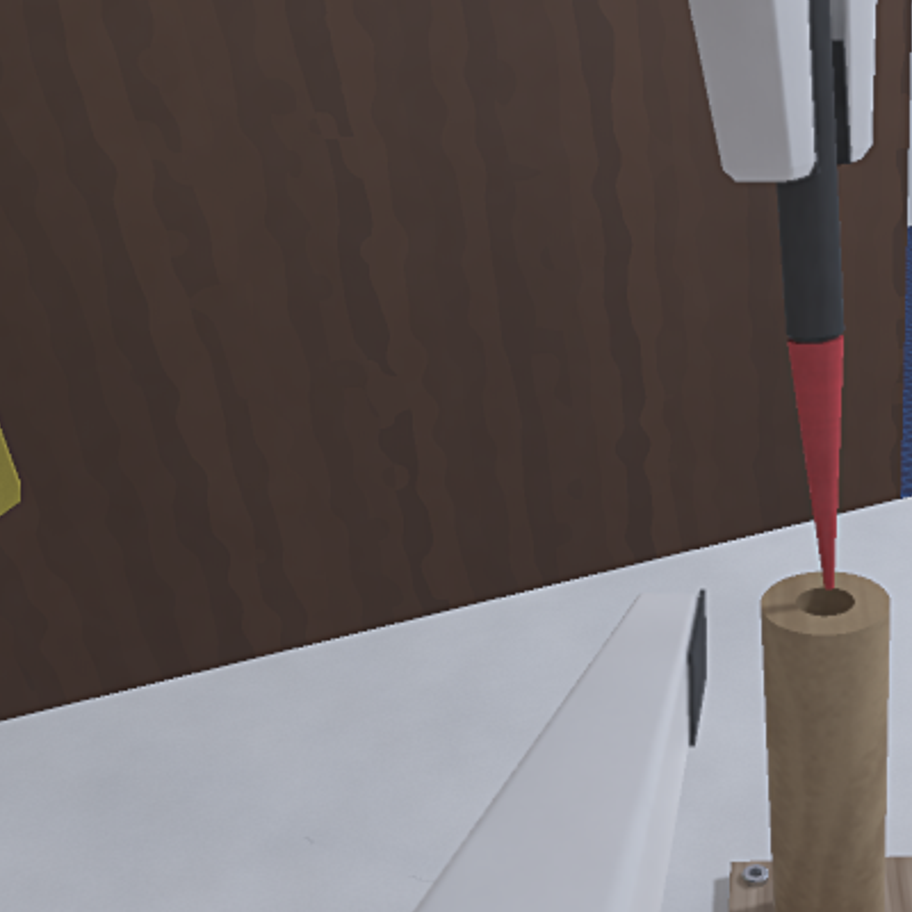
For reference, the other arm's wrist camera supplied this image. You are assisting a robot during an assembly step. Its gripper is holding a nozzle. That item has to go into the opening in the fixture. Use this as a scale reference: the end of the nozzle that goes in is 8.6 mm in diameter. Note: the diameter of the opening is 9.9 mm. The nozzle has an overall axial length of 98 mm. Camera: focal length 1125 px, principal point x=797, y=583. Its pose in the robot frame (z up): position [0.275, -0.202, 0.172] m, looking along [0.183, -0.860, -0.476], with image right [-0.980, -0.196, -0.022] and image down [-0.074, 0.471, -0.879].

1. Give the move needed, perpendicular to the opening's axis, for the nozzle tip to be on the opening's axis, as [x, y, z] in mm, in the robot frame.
[0.6, 0.2, 0.0]

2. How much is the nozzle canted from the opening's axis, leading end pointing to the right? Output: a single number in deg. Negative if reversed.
2

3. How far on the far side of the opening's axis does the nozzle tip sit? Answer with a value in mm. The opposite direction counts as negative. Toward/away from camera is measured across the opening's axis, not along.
0

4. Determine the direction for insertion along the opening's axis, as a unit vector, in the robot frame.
[0.00, 0.00, -1.00]

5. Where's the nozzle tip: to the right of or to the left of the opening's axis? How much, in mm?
1 mm right

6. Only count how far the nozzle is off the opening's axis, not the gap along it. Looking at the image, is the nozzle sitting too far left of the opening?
No

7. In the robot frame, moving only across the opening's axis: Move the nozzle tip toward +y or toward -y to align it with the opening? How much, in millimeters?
0 mm

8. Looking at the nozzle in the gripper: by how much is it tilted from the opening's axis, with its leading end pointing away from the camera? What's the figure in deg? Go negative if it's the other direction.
-4

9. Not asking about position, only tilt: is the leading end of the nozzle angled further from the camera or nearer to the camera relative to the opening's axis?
Nearer

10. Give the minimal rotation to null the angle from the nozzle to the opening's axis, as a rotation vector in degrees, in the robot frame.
[-4, -3, 0]

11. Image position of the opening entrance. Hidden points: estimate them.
x=825, y=601

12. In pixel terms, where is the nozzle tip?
x=829, y=587

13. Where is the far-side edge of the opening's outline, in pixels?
x=825, y=587

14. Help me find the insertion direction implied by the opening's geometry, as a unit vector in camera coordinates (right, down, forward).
[0.02, 0.88, 0.48]

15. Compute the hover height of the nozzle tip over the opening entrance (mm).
3

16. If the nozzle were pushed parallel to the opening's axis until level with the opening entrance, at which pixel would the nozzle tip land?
x=829, y=601
